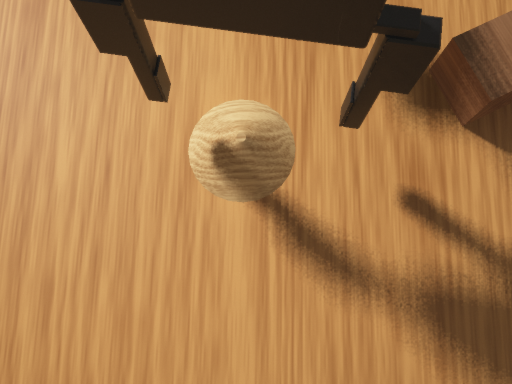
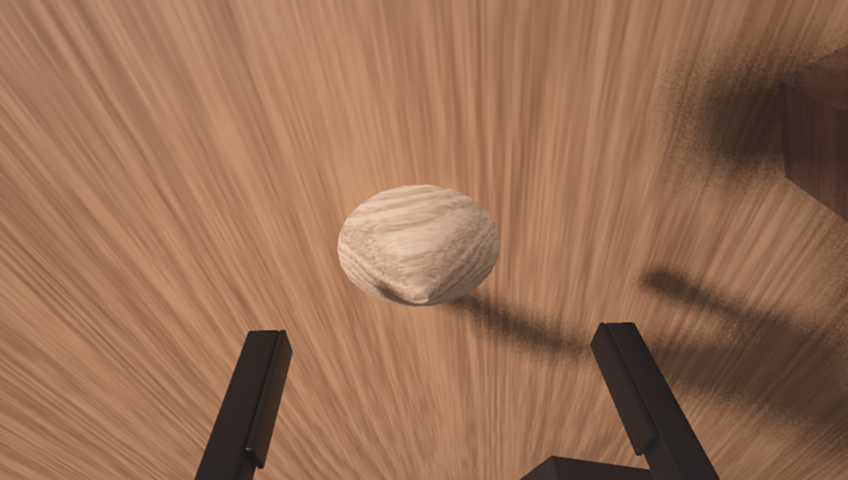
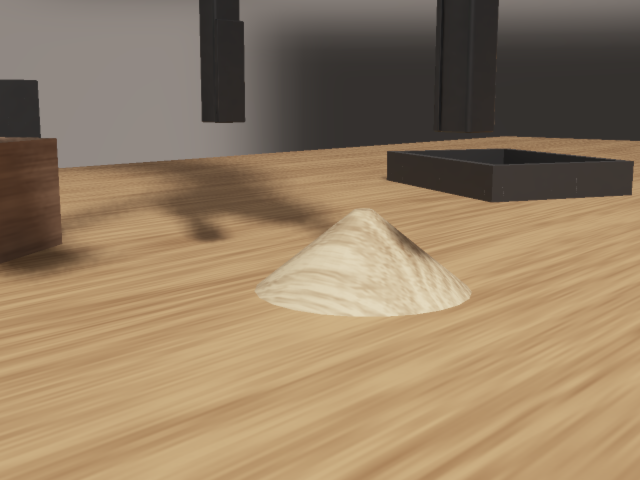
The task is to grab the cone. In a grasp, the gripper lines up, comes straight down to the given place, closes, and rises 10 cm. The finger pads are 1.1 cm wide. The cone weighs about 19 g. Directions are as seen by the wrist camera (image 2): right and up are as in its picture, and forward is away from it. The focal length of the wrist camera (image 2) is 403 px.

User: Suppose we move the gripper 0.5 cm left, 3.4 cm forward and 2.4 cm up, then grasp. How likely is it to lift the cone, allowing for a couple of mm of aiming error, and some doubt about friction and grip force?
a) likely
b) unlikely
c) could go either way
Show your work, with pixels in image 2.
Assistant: Open fingertips: [304, 255] and [543, 251]
Their height above the table: 0.9 cm
Way in: clear.
The fingers overlap it by 1.6 cm from their tips.
They meet a corner or a slope.
That's too steep for friction to hold.
Answer: b

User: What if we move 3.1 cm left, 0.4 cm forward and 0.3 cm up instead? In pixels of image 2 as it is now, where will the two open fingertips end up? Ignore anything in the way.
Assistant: [194, 326] and [492, 320]

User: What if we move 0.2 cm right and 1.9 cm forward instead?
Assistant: [313, 326] and [577, 321]
